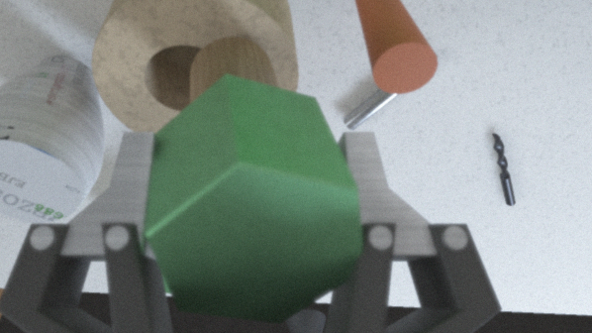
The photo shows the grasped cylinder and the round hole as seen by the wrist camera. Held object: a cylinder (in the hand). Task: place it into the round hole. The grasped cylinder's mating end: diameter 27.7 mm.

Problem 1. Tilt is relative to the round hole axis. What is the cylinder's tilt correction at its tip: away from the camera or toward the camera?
The tip needs 11° toward the camera.

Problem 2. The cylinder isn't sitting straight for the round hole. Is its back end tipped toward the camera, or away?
Toward

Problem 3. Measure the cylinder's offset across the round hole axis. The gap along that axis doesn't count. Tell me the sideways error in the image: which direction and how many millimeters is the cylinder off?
Right, 15.0 mm

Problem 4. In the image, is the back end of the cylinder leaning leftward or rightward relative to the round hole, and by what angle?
Rightward, 5°

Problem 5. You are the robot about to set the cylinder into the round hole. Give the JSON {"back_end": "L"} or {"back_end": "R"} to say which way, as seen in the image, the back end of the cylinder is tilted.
{"back_end": "R"}

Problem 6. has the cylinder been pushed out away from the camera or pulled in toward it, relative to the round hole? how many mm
pulled in toward the camera, 6.6 mm

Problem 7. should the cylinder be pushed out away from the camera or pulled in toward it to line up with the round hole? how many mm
pushed out away from the camera, 6.6 mm
